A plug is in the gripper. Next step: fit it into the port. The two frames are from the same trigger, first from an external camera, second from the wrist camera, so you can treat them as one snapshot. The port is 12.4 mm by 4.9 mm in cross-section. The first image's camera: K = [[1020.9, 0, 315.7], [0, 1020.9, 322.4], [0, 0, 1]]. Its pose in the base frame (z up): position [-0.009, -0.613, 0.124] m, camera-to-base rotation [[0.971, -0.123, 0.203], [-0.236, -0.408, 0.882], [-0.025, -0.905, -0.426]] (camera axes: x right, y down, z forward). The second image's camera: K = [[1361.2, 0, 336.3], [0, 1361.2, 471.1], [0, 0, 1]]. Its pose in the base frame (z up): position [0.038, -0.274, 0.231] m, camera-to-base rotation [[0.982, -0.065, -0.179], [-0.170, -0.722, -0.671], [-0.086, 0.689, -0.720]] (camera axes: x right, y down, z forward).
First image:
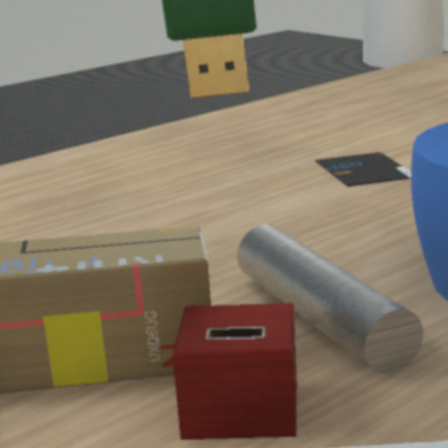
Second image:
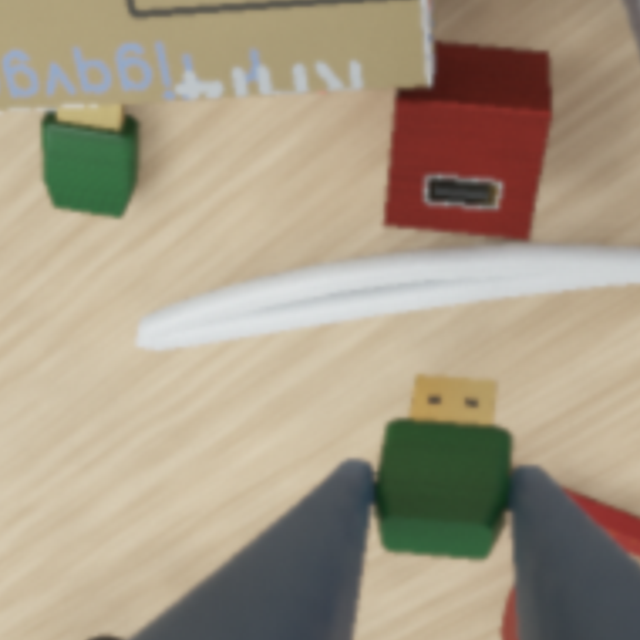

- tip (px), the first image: [220, 93]
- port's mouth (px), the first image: [235, 333]
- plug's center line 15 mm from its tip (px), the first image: [210, 18]
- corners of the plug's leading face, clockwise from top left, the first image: [191, 93], [248, 87], [249, 92], [191, 98]
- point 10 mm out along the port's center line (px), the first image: [232, 293]
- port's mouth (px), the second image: [462, 192]
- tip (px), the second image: [455, 387]
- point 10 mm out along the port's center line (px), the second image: [461, 223]
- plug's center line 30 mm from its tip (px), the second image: [436, 534]
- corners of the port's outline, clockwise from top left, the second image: [428, 176], [499, 183], [495, 207], [426, 200]
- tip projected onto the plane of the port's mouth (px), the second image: [463, 187]
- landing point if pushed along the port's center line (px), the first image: [235, 331]
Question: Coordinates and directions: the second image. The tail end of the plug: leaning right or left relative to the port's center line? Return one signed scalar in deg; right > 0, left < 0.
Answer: -4
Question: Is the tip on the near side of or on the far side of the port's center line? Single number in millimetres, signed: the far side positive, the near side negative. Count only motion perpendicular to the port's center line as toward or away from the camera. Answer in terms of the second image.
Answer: -1.0
